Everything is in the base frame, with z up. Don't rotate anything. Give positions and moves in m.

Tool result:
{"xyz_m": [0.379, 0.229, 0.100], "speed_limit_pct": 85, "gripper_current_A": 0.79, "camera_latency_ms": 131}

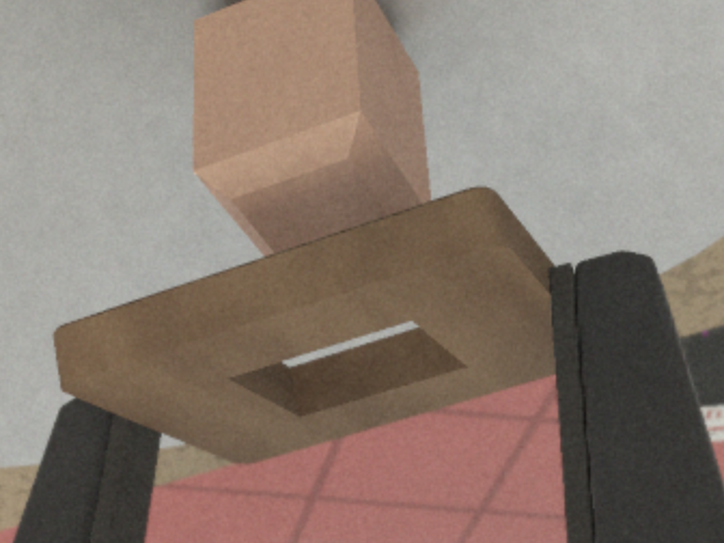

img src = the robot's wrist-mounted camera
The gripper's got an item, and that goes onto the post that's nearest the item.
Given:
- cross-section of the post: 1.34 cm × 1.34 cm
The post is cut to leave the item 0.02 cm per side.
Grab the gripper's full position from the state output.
[0.379, 0.229, 0.100]
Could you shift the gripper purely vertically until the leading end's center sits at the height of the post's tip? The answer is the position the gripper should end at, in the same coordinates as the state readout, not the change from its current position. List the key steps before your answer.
Now at [0.379, 0.229, 0.100]
Move by [0.000, 0.000, -0.006]
x: 0.379 + 0.000 = 0.379
y: 0.229 + 0.000 = 0.229
z: 0.100 - 0.006 = 0.094
So: [0.379, 0.229, 0.094]
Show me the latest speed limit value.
85%
